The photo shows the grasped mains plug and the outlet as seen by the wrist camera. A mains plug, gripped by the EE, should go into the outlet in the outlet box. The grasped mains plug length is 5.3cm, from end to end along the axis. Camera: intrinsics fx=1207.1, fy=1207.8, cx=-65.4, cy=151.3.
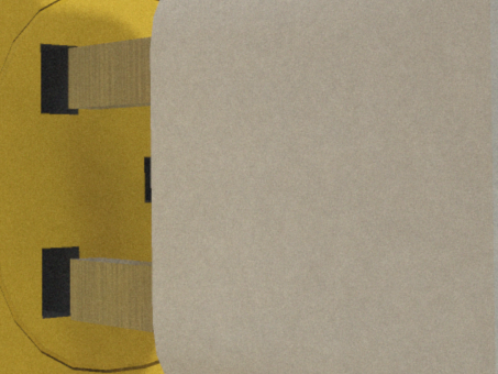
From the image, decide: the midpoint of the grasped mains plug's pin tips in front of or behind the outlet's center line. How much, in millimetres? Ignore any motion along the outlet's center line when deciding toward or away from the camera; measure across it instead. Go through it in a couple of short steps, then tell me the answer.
Tip at [147, 182], outlet at [125, 180]
Gap along the axis ≈ 4.2 mm
Pushed straight in, it lands at [121, 182]
Its miss has a component of 3.8 px toward the viewer
Scale that way ≈ 6.63 px/mm
Offset = 3.8 / 6.63 = 0.6 mm
=> In front, 0.6 mm
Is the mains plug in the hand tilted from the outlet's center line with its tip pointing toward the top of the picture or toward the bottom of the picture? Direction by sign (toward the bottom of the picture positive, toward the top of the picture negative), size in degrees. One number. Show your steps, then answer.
Tip at [147, 182]
30 mm back along its center line: [382, 183]
If it were straight, that would be at [382, 184]
The difference has a component of 0.8 px toward the top of the picture
At about 11.23 px/mm, that's 0.8 / 11.23 = 0.1 mm
Its tail end leans asin(0.1 / 30) = 0° that way
=> 0
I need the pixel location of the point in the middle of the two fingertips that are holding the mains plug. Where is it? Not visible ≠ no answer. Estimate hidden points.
[321, 183]
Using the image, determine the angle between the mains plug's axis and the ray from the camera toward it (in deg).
43°
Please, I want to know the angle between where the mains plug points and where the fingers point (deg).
0°
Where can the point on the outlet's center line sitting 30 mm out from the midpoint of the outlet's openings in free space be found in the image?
[347, 181]
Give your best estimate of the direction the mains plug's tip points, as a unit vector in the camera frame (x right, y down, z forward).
[-0.55, 0.02, 0.83]
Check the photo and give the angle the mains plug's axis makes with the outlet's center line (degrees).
0°
